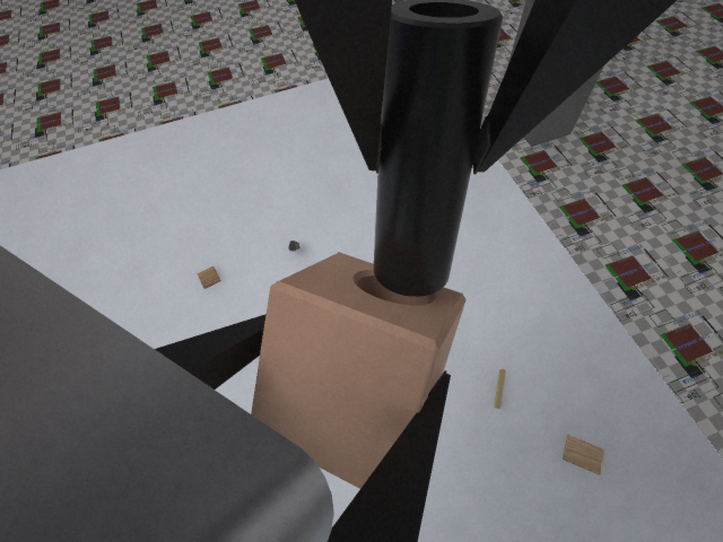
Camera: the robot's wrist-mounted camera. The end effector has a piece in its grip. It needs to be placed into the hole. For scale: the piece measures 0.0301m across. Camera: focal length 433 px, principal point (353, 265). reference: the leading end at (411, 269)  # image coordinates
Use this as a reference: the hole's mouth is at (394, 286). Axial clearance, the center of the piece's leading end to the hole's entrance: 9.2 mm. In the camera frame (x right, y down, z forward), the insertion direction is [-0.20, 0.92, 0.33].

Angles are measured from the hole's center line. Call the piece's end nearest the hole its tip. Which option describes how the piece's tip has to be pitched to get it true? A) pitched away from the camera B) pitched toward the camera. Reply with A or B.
B
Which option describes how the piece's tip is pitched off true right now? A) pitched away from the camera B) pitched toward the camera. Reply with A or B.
A
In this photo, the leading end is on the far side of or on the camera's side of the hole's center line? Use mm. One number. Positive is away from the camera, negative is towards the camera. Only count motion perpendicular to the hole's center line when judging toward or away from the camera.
-1.4
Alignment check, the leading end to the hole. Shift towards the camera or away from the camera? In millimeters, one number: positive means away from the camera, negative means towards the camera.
1.4
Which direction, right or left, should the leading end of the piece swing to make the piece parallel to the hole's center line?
left
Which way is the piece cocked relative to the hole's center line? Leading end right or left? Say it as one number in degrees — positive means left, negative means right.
-6
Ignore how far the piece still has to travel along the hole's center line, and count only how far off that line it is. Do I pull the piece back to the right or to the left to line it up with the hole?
left
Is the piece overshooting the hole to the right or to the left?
right
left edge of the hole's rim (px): (358, 276)
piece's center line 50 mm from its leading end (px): (425, 153)
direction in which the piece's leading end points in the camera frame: [0.00, 0.75, 0.67]
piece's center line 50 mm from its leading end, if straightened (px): (445, 141)
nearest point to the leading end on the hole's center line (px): (399, 265)
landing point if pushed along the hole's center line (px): (405, 290)
